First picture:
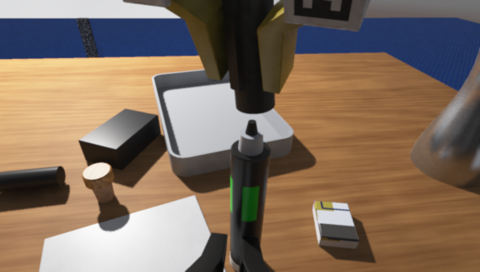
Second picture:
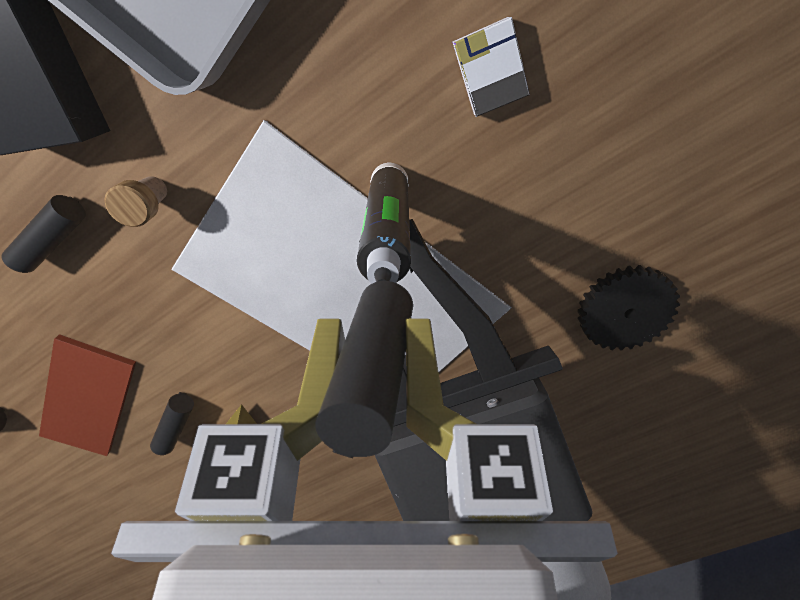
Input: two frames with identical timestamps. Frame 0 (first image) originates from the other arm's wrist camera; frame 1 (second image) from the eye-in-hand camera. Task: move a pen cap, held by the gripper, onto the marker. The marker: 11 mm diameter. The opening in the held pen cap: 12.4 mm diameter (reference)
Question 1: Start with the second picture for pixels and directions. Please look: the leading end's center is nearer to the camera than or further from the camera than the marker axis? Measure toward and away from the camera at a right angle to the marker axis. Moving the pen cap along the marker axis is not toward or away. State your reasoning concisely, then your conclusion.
The second picture: leading end at [386, 303], marker at [382, 283]
The first picture: leading end at [255, 105], marker at [252, 121]
Let g be the gap along the axis, d the offset away from the second picture's camera, and s the offset to the right in the second picture
s ≈ 1.7 mm
In the second picture it looks 5.5 mm out along the axis: 0.51 g + 0.86 d - 0.01 s = 5.5
In the first picture it looks 6.2 mm out along the axis: 0.86 g - 0.46 d - 0.24 s = 6.2
Solving: g = 8.4 mm, d = 1.4 mm
Answer: Further
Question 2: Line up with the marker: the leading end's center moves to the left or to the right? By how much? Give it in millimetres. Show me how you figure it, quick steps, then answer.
Leading end at [386, 303], marker at [382, 283]
Gap along the axis ≈ 8.4 mm
Pushed straight on, it lands at [387, 288]
Its miss has a component of 5.7 px to the right
Scale that way ≈ 3.3 px/mm
Offset = 5.7 / 3.3 = 1.7 mm
Answer: 1.7 mm left
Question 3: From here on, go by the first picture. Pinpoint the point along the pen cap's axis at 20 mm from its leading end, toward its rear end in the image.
[252, 54]
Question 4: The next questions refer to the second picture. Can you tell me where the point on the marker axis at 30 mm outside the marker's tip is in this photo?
[377, 346]
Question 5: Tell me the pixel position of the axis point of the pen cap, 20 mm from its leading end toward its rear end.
[375, 346]
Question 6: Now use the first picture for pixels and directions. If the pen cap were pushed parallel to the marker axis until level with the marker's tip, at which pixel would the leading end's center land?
[254, 124]
